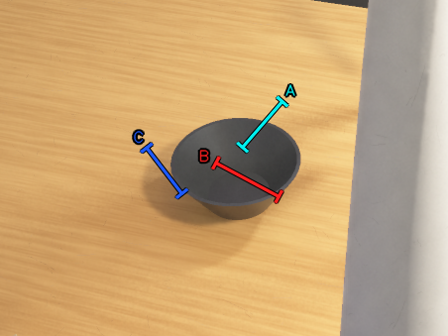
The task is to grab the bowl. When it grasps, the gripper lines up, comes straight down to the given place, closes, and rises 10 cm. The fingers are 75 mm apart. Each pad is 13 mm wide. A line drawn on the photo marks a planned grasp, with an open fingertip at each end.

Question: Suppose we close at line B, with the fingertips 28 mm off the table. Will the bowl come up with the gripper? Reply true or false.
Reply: false
